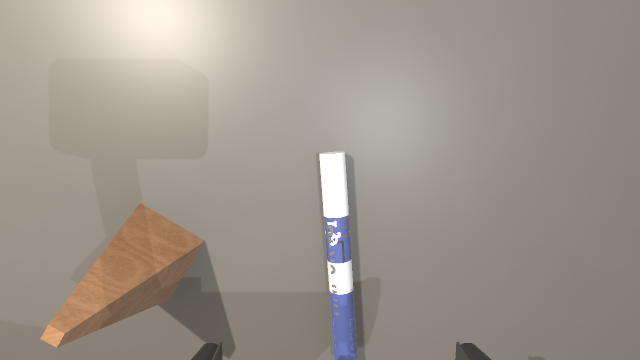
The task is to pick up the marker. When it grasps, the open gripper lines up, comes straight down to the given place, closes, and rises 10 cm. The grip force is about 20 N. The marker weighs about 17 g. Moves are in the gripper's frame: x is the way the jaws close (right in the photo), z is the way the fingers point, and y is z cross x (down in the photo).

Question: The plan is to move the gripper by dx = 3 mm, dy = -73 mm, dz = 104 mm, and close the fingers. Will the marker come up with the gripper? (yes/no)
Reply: yes

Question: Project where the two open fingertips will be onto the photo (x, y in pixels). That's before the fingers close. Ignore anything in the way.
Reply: (262, 153) and (408, 153)

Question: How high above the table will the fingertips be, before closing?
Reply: 6 mm
